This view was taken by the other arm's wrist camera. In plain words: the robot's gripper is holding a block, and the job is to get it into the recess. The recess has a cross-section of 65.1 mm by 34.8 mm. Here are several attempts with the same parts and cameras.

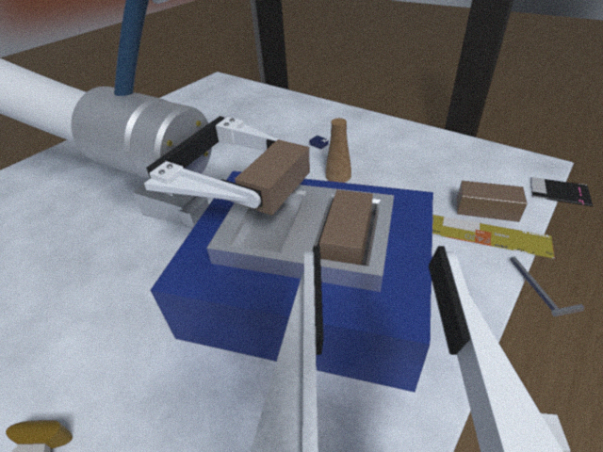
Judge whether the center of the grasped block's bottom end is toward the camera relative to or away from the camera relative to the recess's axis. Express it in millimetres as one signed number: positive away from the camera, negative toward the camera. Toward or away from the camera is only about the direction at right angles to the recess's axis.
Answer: 17.5
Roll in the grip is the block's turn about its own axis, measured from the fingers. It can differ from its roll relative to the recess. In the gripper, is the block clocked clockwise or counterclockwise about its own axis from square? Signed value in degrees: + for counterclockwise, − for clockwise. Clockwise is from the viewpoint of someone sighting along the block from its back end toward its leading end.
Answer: 0.0
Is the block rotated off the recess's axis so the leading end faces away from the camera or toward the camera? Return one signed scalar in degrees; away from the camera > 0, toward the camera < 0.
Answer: 0.7
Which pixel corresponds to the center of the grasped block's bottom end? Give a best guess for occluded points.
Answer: (276, 188)

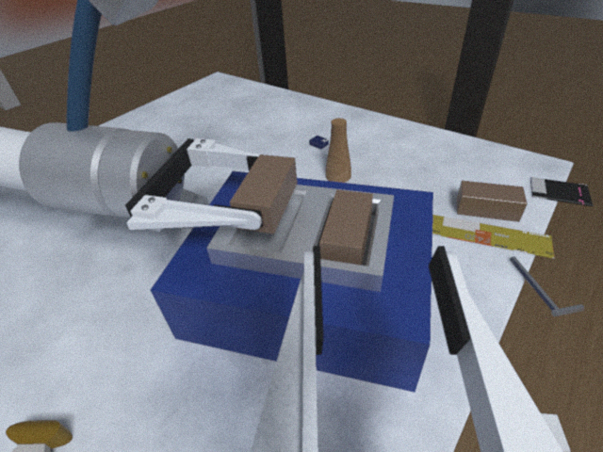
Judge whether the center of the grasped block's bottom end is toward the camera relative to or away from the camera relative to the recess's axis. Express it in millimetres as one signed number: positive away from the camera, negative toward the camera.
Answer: 0.0
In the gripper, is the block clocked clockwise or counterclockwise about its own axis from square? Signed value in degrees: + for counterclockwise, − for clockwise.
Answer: 0.0
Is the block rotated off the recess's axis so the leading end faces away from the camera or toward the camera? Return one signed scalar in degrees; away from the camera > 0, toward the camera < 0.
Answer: 0.0
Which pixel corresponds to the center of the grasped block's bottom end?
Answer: (268, 205)

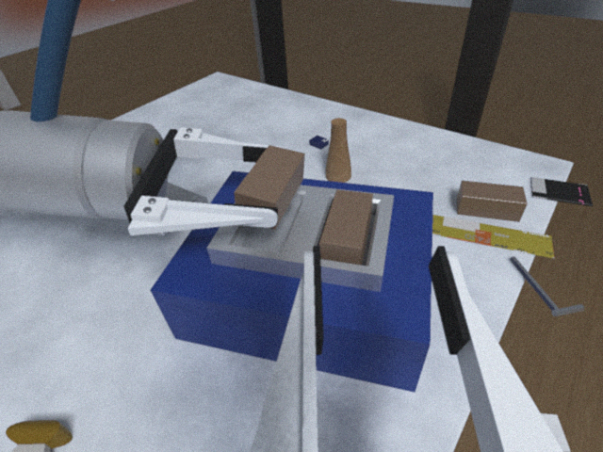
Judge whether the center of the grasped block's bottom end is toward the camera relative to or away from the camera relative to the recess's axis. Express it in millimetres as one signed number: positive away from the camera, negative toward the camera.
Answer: -2.8
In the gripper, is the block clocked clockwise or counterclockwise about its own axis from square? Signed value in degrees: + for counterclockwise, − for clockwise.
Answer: -14.7
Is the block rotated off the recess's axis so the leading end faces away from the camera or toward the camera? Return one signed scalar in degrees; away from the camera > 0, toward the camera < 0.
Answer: 3.3
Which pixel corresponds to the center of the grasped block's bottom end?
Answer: (272, 198)

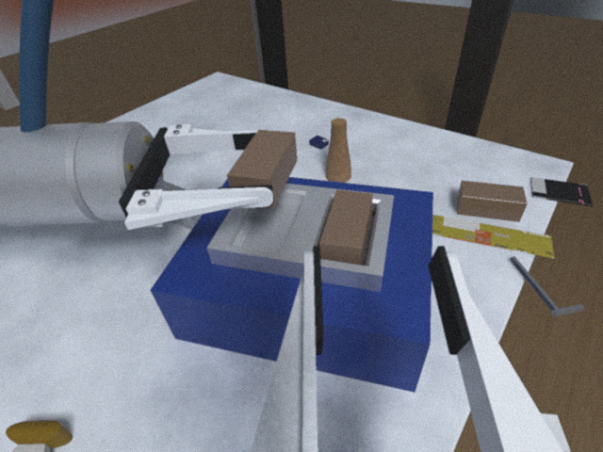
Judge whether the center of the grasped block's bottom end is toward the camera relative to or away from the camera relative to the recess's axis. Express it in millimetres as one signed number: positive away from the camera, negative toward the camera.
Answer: 2.8
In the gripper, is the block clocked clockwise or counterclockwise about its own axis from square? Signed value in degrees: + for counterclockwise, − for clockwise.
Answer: -14.6
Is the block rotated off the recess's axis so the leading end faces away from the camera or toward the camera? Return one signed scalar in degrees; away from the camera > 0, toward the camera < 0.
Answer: -0.1
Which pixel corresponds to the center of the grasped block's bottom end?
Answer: (267, 181)

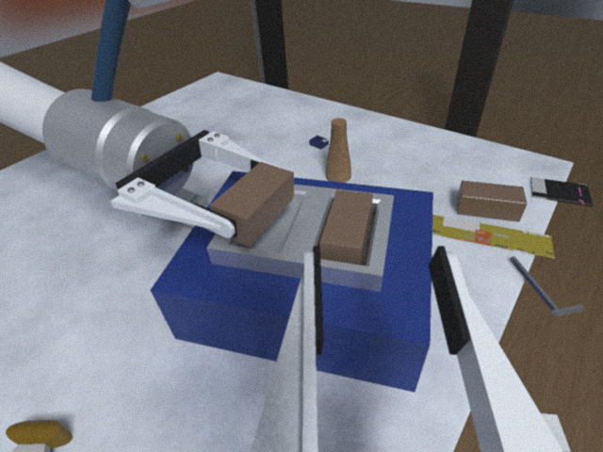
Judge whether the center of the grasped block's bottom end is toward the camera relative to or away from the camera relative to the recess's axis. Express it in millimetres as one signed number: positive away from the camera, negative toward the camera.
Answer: -10.2
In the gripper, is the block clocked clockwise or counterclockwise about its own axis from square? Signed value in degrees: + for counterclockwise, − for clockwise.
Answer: 2.0
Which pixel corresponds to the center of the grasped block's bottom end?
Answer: (256, 214)

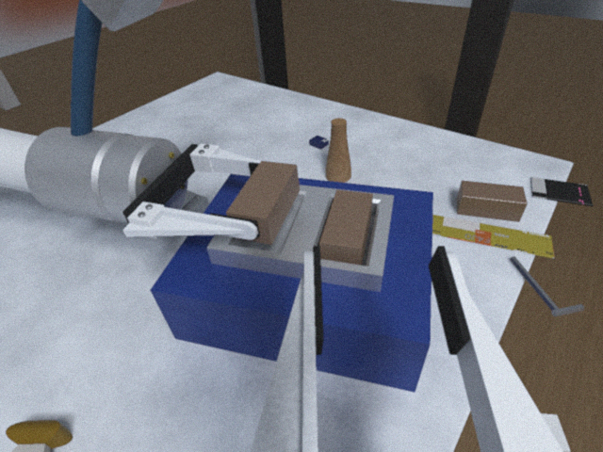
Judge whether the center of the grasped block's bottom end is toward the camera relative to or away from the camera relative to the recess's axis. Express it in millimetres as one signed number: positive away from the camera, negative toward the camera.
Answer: -9.3
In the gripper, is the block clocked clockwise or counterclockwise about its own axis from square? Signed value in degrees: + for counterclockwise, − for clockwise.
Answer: 0.0
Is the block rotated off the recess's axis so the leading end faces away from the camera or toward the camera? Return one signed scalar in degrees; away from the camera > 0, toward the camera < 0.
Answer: 0.7
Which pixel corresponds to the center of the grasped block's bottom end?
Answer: (268, 213)

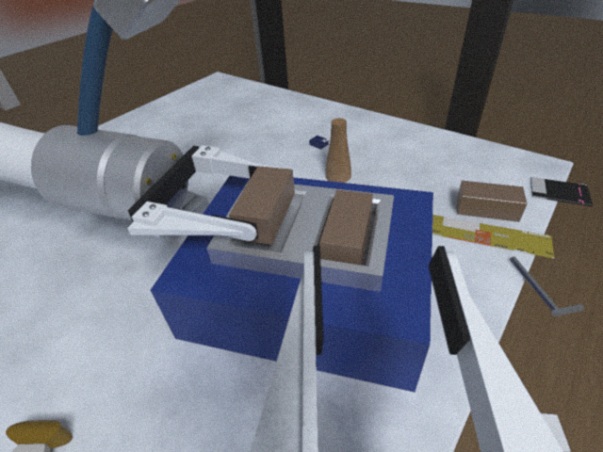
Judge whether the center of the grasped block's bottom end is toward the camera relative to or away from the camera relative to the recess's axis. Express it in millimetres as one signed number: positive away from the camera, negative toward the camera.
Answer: 1.1
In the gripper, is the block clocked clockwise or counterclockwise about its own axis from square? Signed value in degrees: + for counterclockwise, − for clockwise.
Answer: 3.3
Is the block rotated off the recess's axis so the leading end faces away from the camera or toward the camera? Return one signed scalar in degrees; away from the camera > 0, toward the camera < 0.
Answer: 0.1
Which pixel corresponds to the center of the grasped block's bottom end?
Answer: (266, 215)

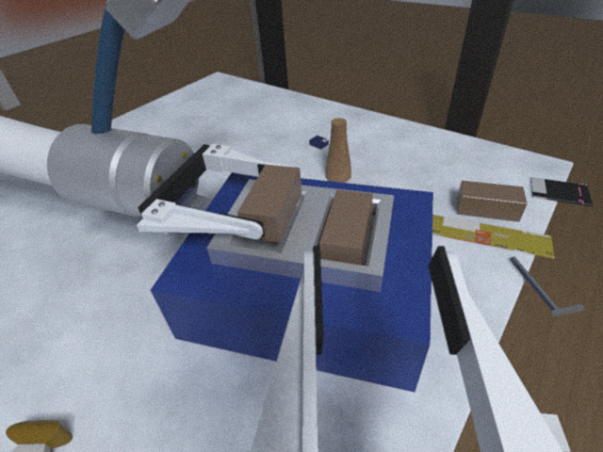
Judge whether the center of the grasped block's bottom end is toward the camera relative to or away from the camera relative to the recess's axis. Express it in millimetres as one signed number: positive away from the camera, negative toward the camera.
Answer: 1.4
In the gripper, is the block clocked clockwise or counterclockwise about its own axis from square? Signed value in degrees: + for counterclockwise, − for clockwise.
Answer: 5.6
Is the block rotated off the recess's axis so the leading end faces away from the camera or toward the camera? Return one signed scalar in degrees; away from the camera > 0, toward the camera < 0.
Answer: 0.0
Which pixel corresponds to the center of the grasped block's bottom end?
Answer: (274, 213)
